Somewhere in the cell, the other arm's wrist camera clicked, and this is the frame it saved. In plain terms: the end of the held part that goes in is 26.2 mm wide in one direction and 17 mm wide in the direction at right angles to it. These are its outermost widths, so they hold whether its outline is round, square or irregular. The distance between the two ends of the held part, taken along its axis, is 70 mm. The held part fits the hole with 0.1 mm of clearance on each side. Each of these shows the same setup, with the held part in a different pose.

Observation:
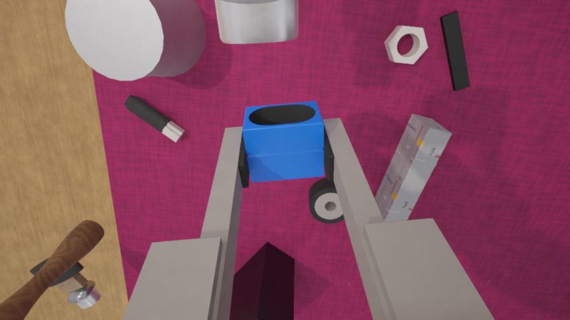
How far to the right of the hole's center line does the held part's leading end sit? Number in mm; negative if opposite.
-5.2
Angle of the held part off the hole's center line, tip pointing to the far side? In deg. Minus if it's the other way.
-4
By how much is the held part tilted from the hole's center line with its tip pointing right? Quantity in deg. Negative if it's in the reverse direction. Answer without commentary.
-2
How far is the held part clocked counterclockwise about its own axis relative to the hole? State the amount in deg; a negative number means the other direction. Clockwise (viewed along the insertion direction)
0
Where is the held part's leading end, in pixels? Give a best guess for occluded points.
(259,39)

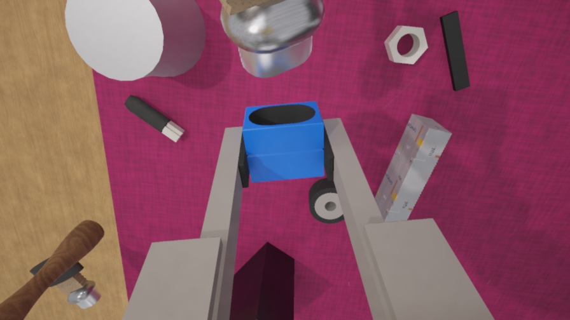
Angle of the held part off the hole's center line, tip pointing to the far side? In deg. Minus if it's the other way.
29
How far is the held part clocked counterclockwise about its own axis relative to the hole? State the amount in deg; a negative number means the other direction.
23
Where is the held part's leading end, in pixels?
(276,55)

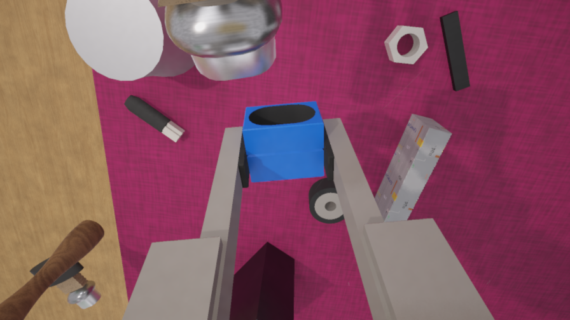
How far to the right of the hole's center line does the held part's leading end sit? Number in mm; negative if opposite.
-13.6
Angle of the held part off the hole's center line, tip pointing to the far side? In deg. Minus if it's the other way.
32
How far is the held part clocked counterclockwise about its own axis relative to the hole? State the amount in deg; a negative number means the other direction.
4
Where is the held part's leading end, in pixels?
(236,59)

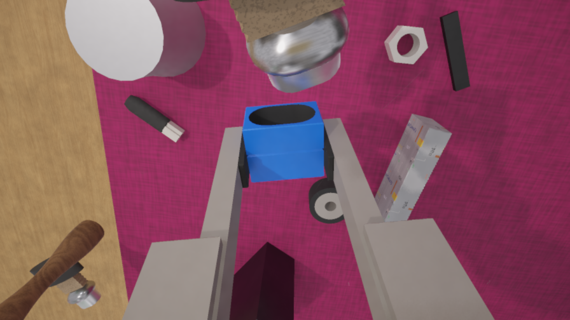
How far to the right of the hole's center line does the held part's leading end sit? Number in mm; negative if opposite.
9.6
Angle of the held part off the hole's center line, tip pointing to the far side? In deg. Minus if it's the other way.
34
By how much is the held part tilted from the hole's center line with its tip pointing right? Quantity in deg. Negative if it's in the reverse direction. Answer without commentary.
9
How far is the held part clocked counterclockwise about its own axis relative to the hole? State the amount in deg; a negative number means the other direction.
8
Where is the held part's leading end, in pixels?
(304,69)

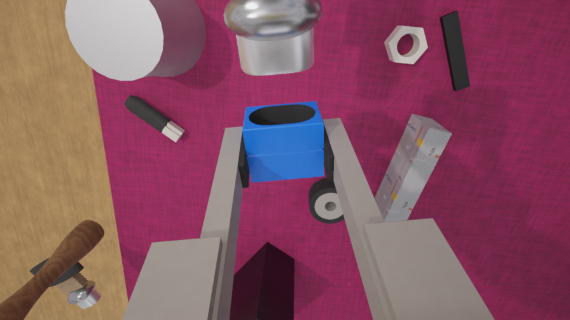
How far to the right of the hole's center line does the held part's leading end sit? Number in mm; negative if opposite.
0.0
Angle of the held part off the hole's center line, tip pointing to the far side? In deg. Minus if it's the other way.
0
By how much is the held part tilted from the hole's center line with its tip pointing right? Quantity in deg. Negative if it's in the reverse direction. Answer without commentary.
0
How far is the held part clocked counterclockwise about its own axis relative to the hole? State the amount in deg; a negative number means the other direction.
0
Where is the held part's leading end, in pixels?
(277,66)
